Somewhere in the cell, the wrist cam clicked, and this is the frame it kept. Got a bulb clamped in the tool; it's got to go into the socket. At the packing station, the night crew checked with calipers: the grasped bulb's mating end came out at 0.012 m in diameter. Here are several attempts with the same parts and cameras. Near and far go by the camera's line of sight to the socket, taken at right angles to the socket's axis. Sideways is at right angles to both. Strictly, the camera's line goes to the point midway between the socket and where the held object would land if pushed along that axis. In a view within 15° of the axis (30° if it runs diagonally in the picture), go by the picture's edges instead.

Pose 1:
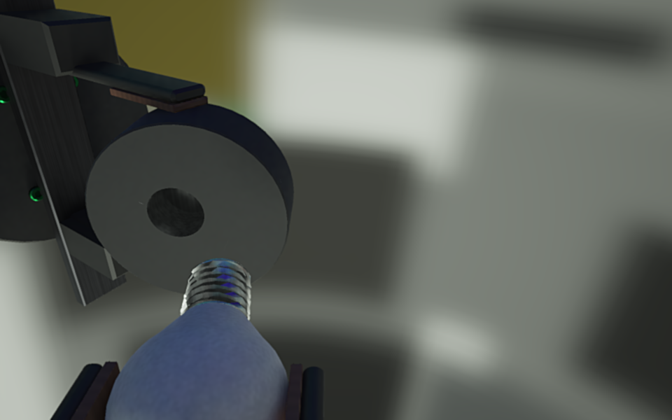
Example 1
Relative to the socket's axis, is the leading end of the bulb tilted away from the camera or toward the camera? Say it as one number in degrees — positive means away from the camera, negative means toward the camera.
-1
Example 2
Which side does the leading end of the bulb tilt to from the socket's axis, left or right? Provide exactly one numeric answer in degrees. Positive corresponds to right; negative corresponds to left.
-8
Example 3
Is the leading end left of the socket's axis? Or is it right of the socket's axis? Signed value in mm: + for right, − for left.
14
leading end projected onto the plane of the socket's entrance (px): (241, 218)

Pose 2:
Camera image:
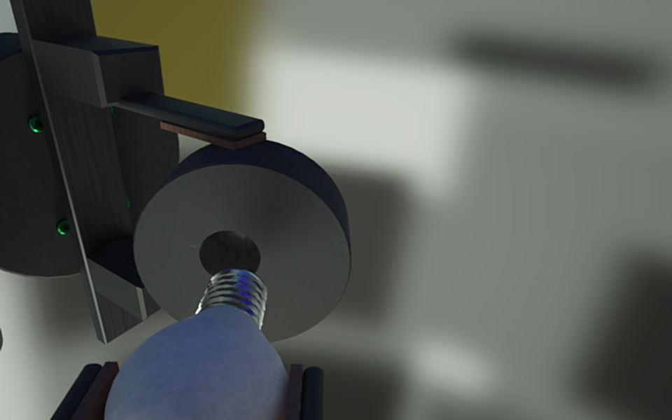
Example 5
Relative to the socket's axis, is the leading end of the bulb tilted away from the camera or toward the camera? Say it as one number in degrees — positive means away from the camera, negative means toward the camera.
0
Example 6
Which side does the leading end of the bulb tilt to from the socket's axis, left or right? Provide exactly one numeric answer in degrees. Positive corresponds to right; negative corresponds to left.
0
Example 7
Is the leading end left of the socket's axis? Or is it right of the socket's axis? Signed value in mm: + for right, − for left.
4
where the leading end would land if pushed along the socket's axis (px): (247, 259)

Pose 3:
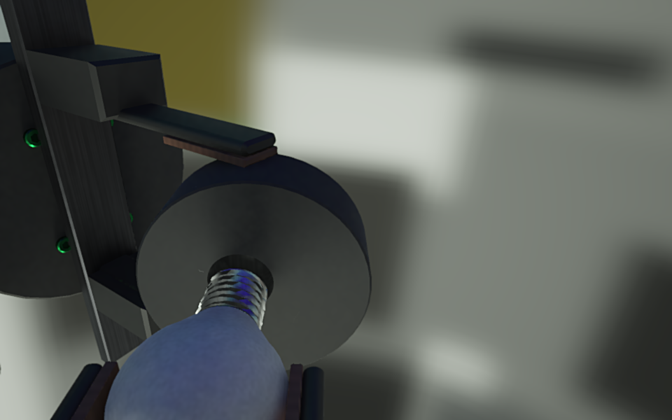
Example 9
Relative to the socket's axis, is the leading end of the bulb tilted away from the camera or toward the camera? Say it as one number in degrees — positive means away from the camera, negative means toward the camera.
0
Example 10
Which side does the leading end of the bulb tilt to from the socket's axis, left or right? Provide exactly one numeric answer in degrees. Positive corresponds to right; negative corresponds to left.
0
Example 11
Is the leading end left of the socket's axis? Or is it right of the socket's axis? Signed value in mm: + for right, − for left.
0
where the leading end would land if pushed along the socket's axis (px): (240, 282)

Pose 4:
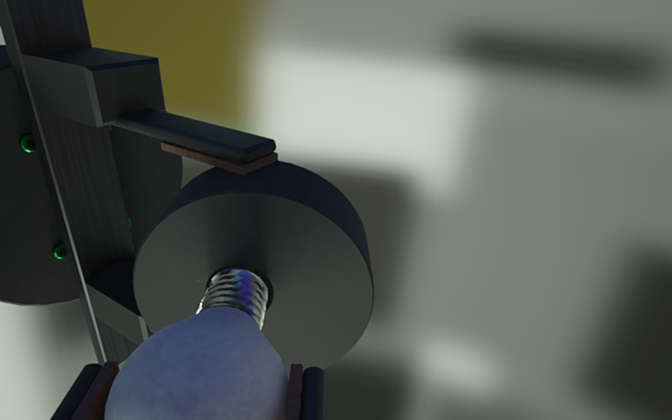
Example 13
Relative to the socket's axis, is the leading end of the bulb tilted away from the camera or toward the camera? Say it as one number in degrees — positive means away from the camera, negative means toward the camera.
0
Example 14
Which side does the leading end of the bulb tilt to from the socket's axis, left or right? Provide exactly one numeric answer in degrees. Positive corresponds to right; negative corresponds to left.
0
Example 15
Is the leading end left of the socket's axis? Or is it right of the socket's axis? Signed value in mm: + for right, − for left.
0
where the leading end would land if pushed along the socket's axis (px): (239, 290)
